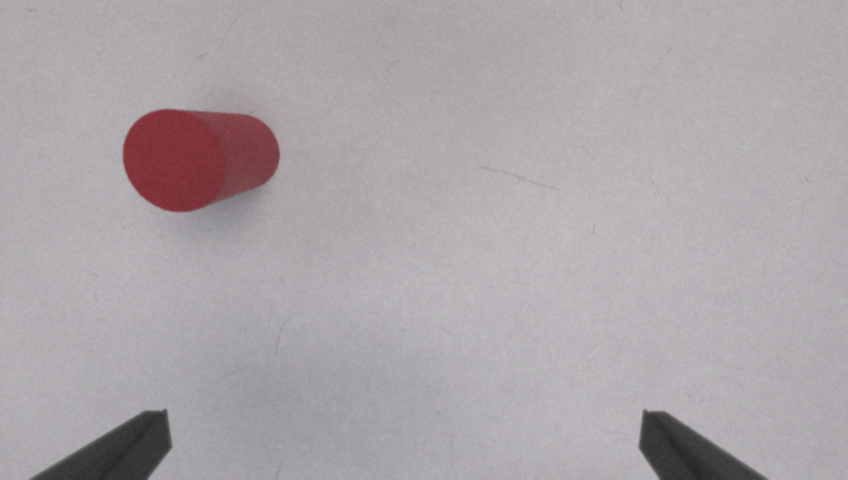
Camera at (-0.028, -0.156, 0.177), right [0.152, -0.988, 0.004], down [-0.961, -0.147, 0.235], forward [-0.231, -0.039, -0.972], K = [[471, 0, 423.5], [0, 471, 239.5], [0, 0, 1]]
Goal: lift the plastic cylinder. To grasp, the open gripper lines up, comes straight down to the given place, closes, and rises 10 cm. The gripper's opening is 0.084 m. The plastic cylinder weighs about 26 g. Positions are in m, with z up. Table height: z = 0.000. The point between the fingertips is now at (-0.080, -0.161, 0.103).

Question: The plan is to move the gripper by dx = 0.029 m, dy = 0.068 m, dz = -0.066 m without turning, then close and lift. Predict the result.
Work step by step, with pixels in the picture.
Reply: Open fingertips: (55, 172) and (340, 173)
Their height above the table: 0.037 m
Way in: clear.
The fingers overlap it by 0.012 m from their tips.
Width at the pads: 0.027 m
Once gripped, the pads press on it about 5° from head-on.
Weight: about 26 g
Center of mass: (213, 156), 0.004 m horizontally from the middle of where it's gripped
The pads can hold that.
Answer: It's held firmly, and lifts cleanly.

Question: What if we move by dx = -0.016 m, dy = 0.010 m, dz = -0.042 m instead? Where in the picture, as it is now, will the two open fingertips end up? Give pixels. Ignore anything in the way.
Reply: (210, 378) and (519, 378)

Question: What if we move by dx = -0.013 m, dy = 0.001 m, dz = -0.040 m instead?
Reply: (244, 377) and (557, 377)

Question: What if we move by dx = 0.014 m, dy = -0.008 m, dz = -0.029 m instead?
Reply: (270, 301) and (632, 302)
